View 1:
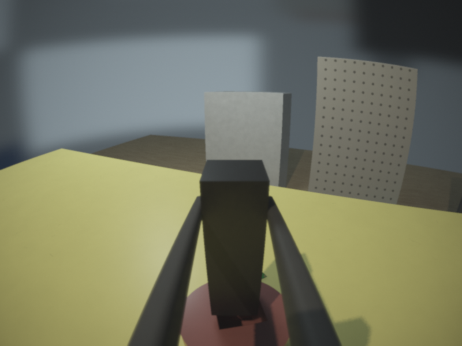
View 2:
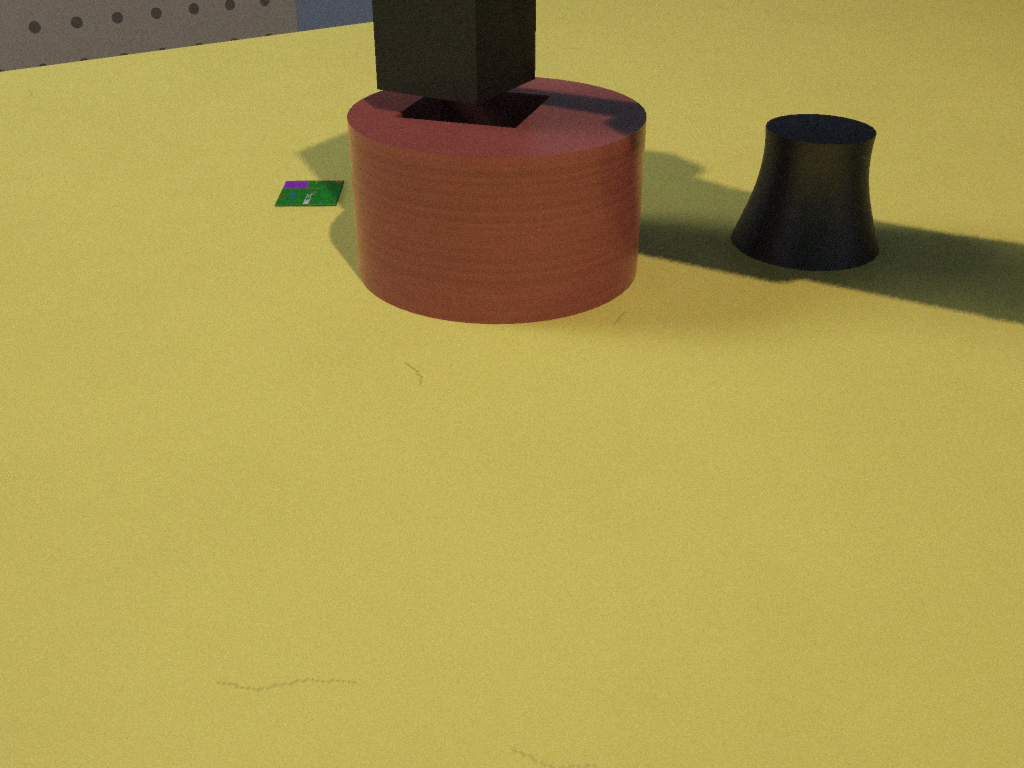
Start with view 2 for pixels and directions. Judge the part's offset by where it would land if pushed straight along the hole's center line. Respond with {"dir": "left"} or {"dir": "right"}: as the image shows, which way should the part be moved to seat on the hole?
{"dir": "right"}

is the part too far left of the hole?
yes
